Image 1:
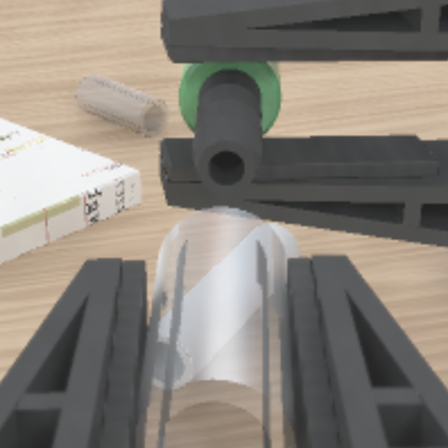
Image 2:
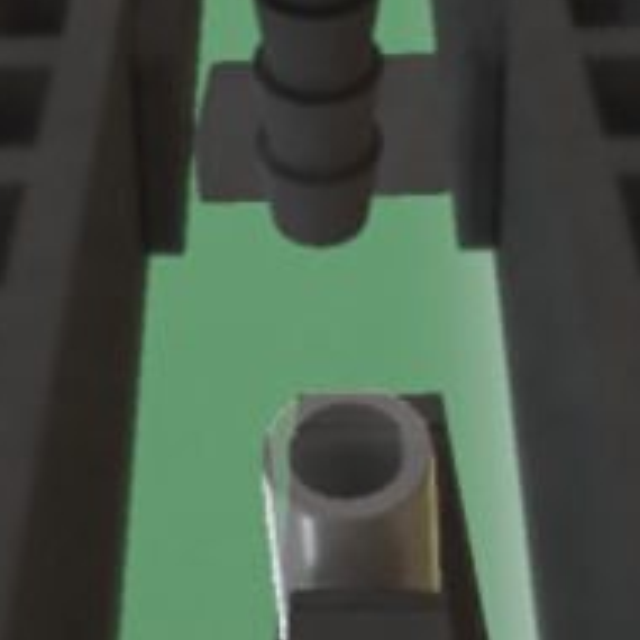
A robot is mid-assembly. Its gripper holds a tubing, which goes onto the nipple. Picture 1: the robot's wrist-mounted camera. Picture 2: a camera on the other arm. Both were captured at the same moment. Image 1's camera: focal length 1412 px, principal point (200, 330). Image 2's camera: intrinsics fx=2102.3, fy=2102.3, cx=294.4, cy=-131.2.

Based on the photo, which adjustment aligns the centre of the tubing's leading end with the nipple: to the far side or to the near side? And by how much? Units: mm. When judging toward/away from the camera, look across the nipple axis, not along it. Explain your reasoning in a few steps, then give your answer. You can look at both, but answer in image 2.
Image 2: leading end at (347, 450), nipple at (320, 212)
Image 1: leading end at (222, 265), nipple at (226, 168)
Let g be the gap along the axis, d the offset away from image 2's camera, and s the offset to the right in image 2
s ≈ 1.5 mm
In image 2 it looks 15.2 mm out along the axis: 0.7 g - 0.71 d + 0.01 s = 15.2
In image 1 it looks 0.1 mm across the axis (right is positive): -1.0 d + 0.03 s = 0.1
Solving: g = 21.6 mm, d = -0.1 mm
Answer: far side, 0.1 mm
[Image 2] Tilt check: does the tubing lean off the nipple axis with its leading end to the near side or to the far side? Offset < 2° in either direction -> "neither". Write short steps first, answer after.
Leading end at (347, 450)
10 mm back along its center line: (354, 545)
If it were straight, that would be at (348, 545)
The difference has a component of 0.1 px to the near side
At about 12.54 px/mm, that's 0.1 / 12.54 = 0.0 mm
Its tail end leans asin(0.0 / 10) = 0° that way
Answer: neither
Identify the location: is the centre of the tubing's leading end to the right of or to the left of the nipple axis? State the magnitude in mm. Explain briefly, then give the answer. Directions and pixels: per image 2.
Leading end at (347, 450), nipple at (320, 212)
Gap along the axis ≈ 21.5 mm
Pushed straight on, it lands at (345, 213)
Its miss has a component of 24.8 px right
Scale that way ≈ 17.0 px/mm
Offset = 24.8 / 17.0 = 1.5 mm
Answer: right, 1.5 mm
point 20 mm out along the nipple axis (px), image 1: (222, 243)
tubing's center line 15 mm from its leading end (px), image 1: (218, 348)
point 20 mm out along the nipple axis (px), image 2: (324, 434)
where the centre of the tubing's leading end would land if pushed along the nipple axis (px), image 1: (226, 182)
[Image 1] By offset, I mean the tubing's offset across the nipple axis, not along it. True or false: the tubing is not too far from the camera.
False
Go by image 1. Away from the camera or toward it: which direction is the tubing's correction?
Toward the camera.
